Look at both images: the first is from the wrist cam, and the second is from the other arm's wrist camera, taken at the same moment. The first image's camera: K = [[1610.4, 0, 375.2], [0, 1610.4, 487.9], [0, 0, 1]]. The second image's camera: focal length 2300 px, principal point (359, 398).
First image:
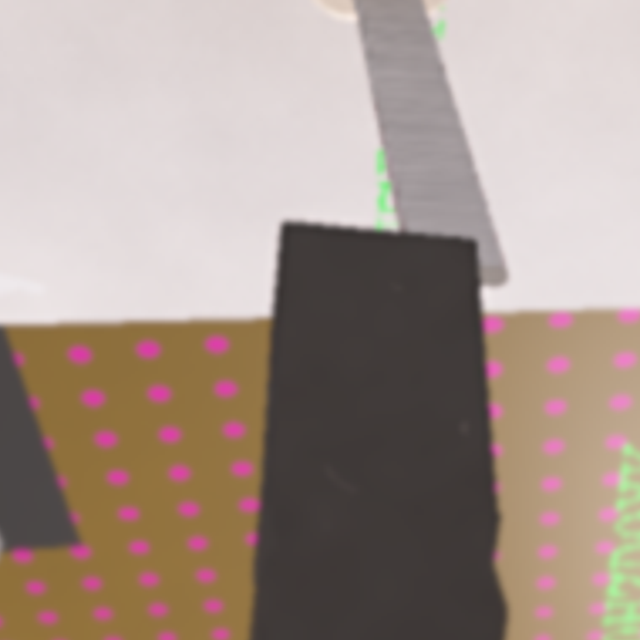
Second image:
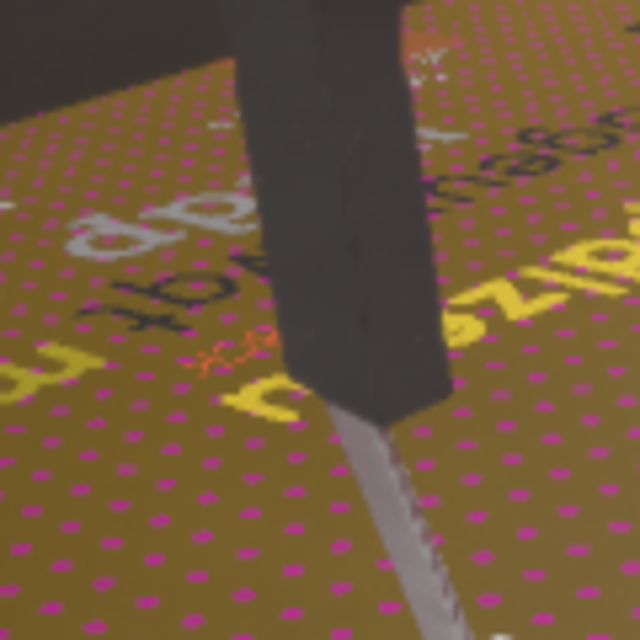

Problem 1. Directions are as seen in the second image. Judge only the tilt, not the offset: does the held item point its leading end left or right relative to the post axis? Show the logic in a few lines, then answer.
Leading end at (369, 388)
20 mm back along its center line: (326, 116)
If it were straight, that would be at (268, 139)
The difference has a component of 62.0 px right
At about 15.71 px/mm, that's 62.0 / 15.71 = 3.9 mm
Its back end leans asin(3.9 / 20) = 11° that way, so its leading end points left
Answer: left
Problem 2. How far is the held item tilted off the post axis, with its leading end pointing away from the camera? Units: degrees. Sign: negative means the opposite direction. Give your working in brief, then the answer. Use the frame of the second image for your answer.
If it were straight, the held item would be seen about 58° from end-on
It's seen about 61° from end-on
Its back end leans 61 - 58 = 3° away from the camera, so its leading end points toward the camera
Answer: -3
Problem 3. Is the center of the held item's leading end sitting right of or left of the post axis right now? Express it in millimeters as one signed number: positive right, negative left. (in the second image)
1.5
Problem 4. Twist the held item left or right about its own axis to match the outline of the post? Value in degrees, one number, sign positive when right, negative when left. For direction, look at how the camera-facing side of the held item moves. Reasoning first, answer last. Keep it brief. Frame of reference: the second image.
Across its leading end, its midline runs from (331, 406) to (407, 370)
Matched to the post, that would run from (332, 407) to (405, 369)
So it's rolled about 2° left
Answer: 2
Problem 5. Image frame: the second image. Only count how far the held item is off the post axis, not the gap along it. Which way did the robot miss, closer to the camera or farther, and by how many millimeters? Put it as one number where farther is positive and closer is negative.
-5.1 mm
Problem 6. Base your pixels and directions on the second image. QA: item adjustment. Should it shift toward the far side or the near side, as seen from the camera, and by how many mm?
Far side, 5.1 mm
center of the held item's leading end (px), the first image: (373, 271)
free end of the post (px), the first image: (458, 275)
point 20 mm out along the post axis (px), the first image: (507, 466)
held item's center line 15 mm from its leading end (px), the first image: (374, 455)
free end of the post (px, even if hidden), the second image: (342, 381)
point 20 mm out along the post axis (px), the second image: (243, 140)
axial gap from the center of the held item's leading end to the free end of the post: 1.7 mm
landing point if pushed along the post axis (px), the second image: (377, 408)
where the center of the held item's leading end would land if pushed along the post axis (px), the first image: (371, 257)
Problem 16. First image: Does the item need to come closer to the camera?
No.
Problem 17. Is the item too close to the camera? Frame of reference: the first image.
Yes.
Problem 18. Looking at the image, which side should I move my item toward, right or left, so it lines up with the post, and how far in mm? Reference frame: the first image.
Right, 4.8 mm
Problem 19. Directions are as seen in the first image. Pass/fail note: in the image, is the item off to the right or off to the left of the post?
Off to the left
